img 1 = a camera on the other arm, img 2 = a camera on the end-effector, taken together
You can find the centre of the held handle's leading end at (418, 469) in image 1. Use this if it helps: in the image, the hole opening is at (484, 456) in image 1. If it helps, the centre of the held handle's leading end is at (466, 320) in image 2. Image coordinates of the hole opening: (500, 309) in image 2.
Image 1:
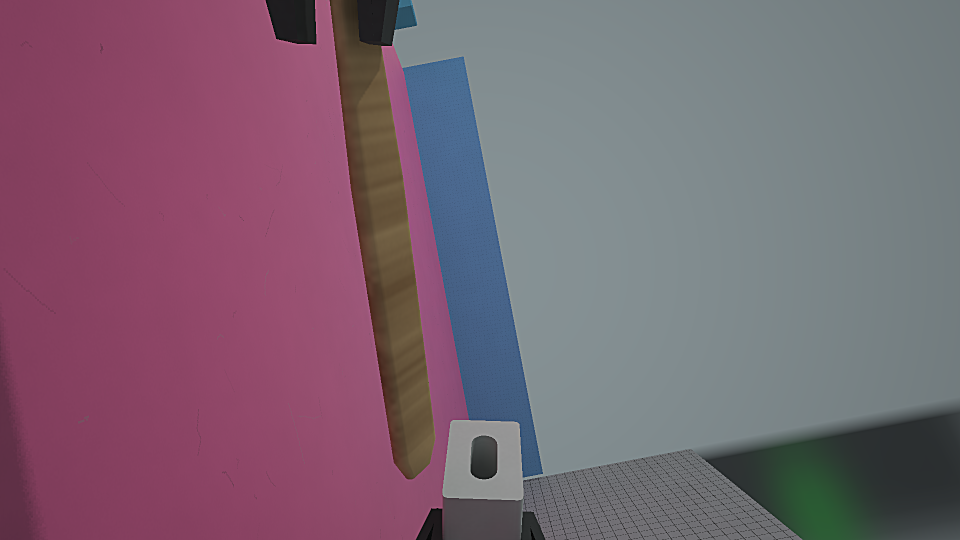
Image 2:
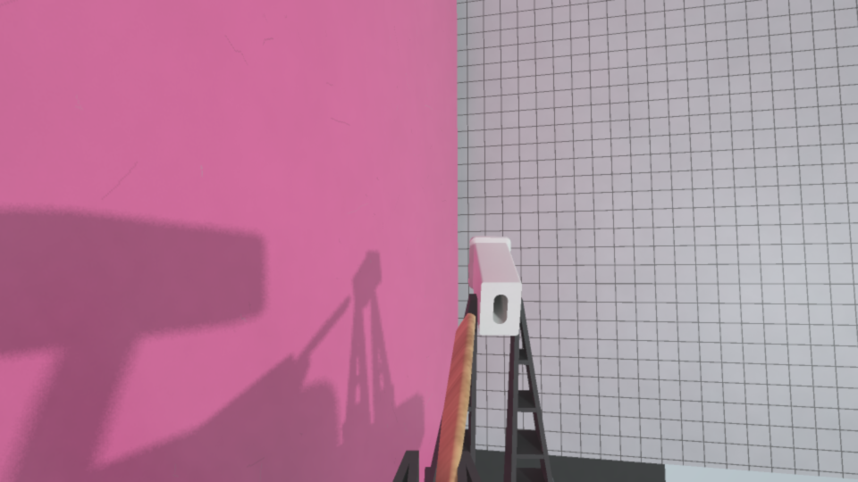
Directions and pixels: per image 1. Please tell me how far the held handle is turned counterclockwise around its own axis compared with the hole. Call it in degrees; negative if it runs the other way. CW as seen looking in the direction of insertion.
-32
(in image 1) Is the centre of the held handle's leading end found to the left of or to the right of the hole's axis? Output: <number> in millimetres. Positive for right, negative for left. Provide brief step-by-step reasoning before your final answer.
Leading end at (418, 469), hole at (484, 456)
Gap along the axis ≈ 0.3 mm
Pushed straight in, it lands at (418, 470)
Its miss has a component of 66.0 px left
Scale that way ≈ 6.02 px/mm
Offset = 66.0 / 6.02 = 11.0 mm
Final answer: -11.0
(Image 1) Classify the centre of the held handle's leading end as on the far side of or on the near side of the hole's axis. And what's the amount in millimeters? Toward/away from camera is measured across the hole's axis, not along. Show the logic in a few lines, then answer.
Image 1: leading end at (418, 469), hole at (484, 456)
Image 2: leading end at (466, 320), hole at (500, 309)
Let g be the gap along the axis, d the offset away from image 1's camera, and s the offset to the right in image 1
s ≈ -11.0 mm
In image 1 it looks -2.3 mm out along the axis: 0.75 g + 0.66 d + 0.05 s = -2.3
In image 2 it looks 1.0 mm out along the axis: 0.47 g - 0.87 d + 0.16 s = 1.0
Solving: g = 0.3 mm, d = -3.0 mm
Final answer: 3.0 mm to the near side
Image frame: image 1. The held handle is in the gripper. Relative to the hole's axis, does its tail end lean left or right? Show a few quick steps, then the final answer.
Leading end at (418, 469)
50 mm back along its center line: (374, 161)
If it were straight, that would be at (408, 165)
The difference has a component of 36.7 px left
At about 7.69 px/mm, that's 36.7 / 7.69 = 4.8 mm
Its tail end leans asin(4.8 / 50) = 6° that way, so its leading end points right
Final answer: Left
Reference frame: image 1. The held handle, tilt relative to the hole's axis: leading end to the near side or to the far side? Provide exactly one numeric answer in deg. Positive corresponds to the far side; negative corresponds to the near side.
-4
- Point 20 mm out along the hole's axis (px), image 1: (486, 355)
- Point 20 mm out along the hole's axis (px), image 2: (508, 342)
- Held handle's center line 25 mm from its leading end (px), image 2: (461, 359)
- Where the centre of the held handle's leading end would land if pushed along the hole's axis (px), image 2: (466, 319)
